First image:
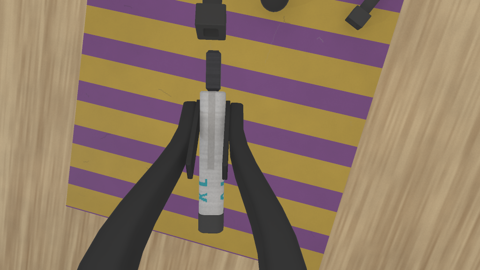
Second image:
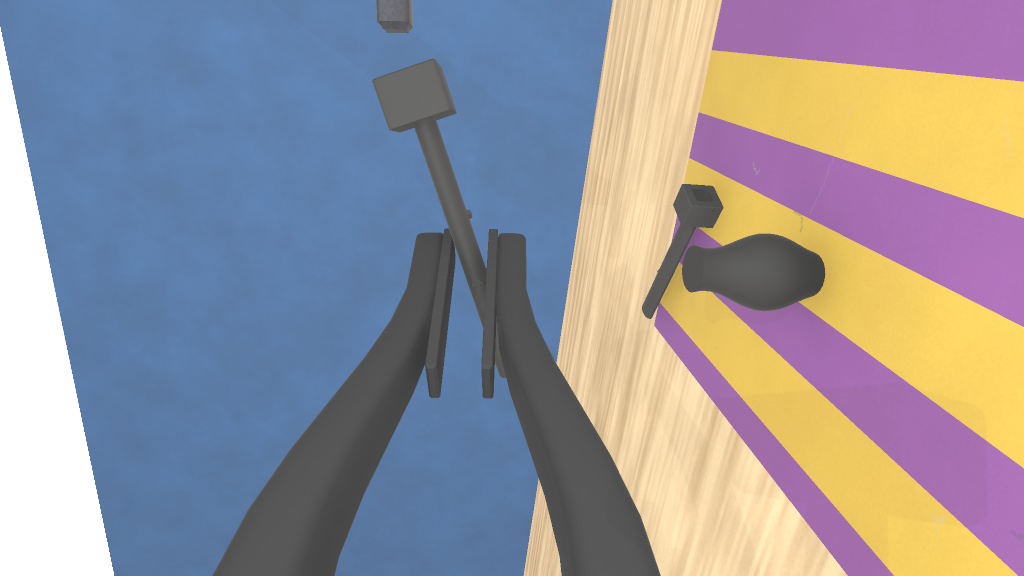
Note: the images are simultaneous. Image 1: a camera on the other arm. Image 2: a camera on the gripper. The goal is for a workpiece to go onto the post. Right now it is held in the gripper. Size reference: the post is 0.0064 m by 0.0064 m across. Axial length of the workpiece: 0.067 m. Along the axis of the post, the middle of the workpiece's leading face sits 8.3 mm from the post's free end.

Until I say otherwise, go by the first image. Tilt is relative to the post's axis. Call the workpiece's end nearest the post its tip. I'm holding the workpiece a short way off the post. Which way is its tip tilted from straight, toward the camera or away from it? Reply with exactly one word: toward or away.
toward
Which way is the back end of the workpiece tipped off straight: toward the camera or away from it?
The back end is tipped away from the camera.
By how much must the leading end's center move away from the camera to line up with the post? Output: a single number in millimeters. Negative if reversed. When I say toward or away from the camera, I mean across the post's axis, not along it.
-2.7
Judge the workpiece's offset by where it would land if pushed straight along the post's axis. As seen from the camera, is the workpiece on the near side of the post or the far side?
far
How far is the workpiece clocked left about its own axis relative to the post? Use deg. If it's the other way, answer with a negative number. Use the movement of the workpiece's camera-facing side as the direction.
0
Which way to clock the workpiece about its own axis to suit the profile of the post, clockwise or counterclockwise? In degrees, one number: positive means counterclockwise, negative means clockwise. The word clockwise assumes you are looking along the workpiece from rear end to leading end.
0
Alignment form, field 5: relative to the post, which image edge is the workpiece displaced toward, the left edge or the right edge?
Left edge
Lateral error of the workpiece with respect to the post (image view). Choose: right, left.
Left
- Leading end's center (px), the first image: (210, 32)
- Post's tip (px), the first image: (213, 51)
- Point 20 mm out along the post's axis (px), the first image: (214, 3)
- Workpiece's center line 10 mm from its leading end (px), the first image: (211, 12)
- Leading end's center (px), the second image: (408, 73)
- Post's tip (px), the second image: (395, 31)
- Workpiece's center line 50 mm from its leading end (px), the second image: (485, 300)
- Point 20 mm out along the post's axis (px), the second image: (398, 132)
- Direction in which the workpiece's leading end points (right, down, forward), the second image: [-0.31, -0.93, -0.19]
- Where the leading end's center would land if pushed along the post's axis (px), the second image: (407, 29)
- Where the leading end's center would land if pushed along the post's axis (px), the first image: (210, 51)
